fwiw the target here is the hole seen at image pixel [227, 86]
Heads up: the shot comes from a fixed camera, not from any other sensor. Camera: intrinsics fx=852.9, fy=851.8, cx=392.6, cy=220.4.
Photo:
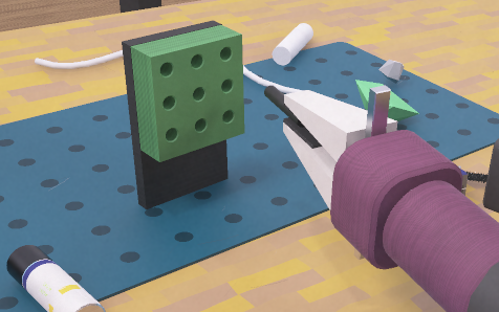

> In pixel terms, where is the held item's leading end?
x=270, y=91

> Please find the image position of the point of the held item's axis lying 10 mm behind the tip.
x=278, y=98

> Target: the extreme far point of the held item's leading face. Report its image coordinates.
x=274, y=94

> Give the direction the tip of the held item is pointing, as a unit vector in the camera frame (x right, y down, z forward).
[-0.56, -0.51, 0.65]

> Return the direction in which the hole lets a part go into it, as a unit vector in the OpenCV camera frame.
[-0.72, -0.41, 0.56]

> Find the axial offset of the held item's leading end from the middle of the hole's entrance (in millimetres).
35.6 mm

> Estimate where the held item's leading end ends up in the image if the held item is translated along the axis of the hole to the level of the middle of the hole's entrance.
x=233, y=72

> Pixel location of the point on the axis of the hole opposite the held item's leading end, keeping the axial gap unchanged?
x=263, y=105

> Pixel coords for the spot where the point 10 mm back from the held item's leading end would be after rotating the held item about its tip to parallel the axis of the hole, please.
x=280, y=96

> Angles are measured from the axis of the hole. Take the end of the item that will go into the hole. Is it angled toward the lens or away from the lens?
Away from the lens

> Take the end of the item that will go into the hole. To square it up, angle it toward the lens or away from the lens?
Toward the lens

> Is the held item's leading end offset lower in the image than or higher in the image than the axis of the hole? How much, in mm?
higher, 9.1 mm

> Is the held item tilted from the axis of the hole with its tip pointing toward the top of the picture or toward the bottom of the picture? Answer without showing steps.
up

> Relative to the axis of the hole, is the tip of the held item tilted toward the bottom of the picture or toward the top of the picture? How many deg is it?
up, 9 degrees

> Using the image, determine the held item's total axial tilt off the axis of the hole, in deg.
12 degrees
